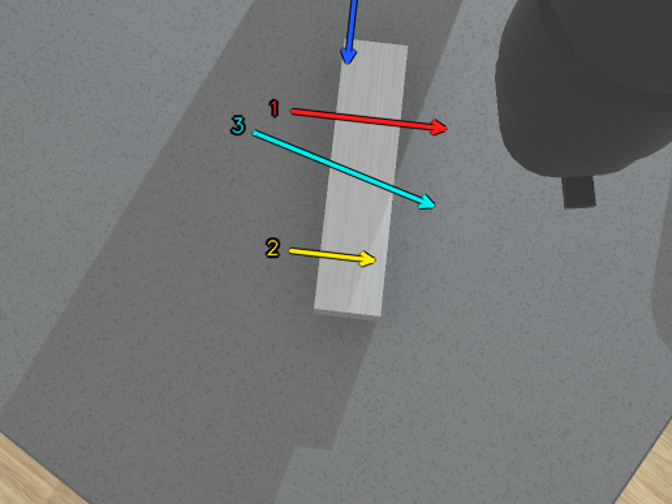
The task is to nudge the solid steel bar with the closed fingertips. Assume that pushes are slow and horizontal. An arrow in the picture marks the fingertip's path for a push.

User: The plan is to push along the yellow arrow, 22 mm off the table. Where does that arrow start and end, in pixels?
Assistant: From [290, 250] to [372, 260]

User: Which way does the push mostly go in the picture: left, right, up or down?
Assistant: right

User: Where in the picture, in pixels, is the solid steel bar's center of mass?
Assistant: [360, 179]

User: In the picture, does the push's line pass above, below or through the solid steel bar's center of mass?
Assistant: Below it

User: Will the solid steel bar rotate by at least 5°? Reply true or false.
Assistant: true
